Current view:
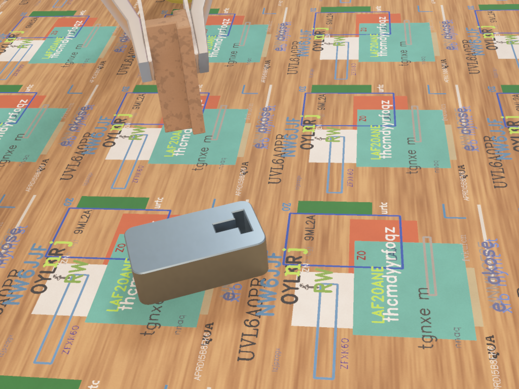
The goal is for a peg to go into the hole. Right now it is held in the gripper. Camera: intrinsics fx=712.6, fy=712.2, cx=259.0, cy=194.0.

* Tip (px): (183, 126)
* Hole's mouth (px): (231, 223)
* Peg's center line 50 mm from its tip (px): (170, 42)
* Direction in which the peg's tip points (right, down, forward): [0.07, 0.78, 0.63]
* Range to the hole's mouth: 44.7 cm
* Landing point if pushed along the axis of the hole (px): (202, 238)
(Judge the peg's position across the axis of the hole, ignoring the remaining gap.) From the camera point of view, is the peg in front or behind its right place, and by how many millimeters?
In front, 9.4 mm
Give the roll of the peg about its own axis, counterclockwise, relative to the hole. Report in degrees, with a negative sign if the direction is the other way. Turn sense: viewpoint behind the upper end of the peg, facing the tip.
-5.0
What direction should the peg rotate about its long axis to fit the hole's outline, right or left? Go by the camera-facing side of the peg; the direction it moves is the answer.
Right
